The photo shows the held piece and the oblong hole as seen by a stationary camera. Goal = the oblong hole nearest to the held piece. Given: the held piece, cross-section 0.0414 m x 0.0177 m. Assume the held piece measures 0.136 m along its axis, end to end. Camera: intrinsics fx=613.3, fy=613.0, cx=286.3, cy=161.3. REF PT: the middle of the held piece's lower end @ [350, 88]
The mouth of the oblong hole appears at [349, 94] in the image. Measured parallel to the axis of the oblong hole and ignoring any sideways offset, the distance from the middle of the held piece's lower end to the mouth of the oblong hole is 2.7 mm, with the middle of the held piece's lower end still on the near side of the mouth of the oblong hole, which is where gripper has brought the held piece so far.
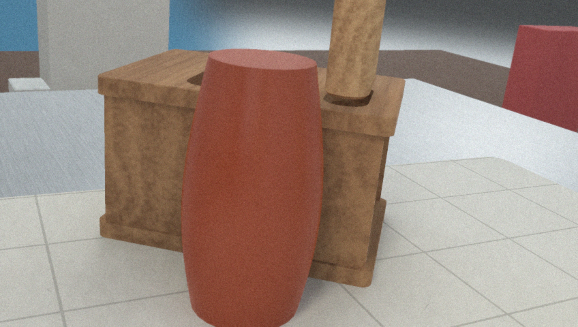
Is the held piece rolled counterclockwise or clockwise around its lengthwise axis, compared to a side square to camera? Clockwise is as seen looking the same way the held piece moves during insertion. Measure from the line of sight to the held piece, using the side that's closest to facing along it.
clockwise
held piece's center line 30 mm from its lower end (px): [359, 14]
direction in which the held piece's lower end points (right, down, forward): [-0.09, 0.94, 0.34]
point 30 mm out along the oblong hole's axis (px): [358, 21]
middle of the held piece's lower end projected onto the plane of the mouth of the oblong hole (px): [349, 94]
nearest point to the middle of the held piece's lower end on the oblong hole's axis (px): [350, 88]
